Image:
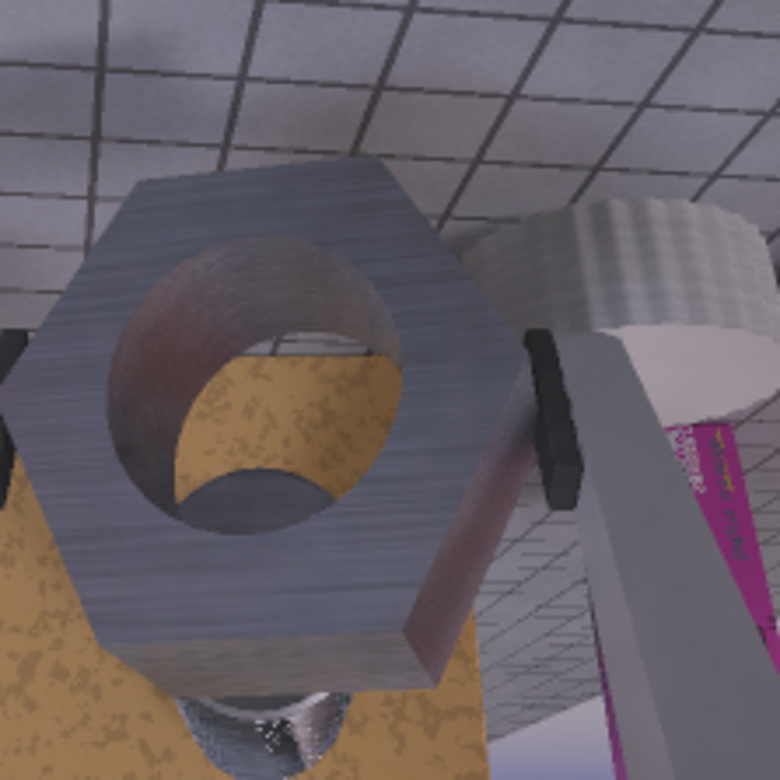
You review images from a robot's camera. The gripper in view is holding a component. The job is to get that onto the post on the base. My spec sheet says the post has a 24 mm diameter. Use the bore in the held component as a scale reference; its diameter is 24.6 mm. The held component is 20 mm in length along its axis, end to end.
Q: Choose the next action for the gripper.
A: Tilt the component's tail end 12.4° right and 2.7° down in the image, pivoting on its leading end. Shift the component 4.1 mm left and 7.5 mm down in the image. Then slide it straight on.

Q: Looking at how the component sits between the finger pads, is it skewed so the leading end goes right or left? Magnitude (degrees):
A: Right, 12.4°
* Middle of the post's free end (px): (259, 585)
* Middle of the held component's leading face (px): (302, 459)
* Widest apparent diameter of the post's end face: 239 px
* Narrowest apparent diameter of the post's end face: 217 px
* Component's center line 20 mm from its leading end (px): (252, 376)
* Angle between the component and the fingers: 71.3°

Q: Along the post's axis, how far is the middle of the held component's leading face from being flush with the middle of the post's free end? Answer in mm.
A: Unclear when looking along the axis: probably 10 to 25 mm. A side view would settle it.
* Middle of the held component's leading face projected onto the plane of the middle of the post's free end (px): (299, 506)
